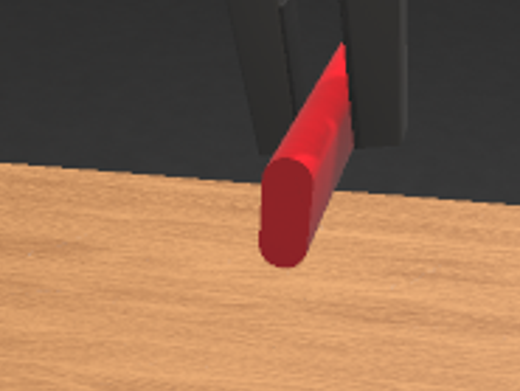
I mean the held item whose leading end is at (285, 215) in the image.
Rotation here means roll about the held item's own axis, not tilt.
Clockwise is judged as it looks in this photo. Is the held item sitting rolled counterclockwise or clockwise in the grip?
Clockwise

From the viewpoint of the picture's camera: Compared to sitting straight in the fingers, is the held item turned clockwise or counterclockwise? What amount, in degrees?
Clockwise, 12°
